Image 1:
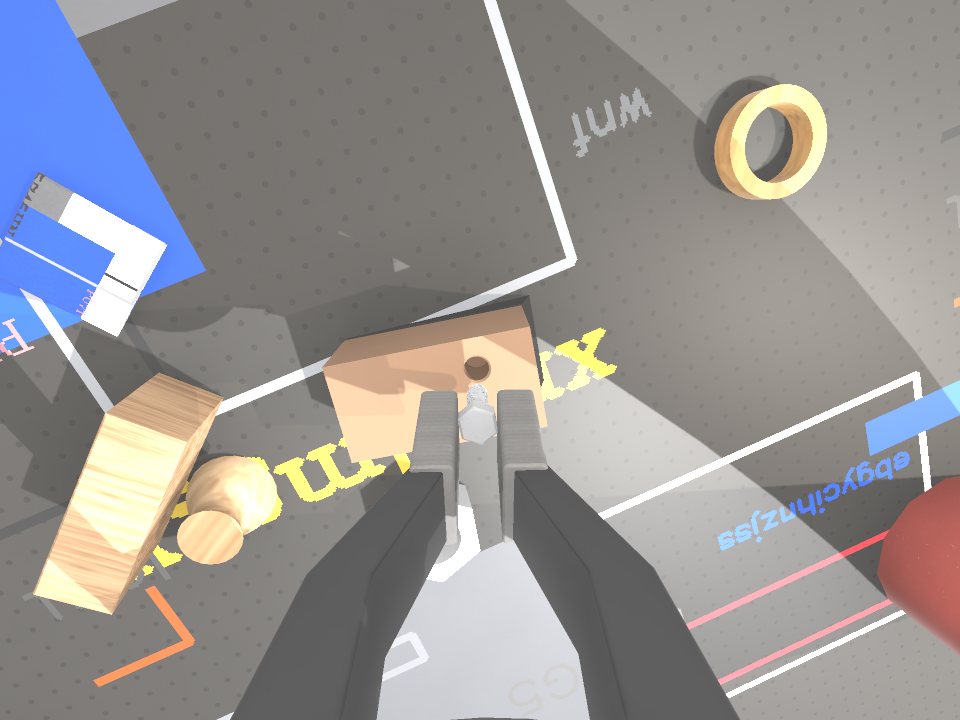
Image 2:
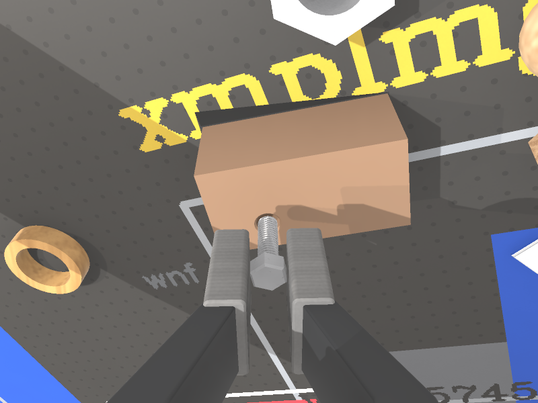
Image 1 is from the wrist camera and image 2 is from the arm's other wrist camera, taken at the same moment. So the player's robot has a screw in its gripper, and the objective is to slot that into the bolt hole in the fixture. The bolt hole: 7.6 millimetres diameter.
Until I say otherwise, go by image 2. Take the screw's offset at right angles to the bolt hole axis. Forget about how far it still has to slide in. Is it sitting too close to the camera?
Yes
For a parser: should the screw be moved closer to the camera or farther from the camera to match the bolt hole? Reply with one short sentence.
It should be moved farther from the camera.
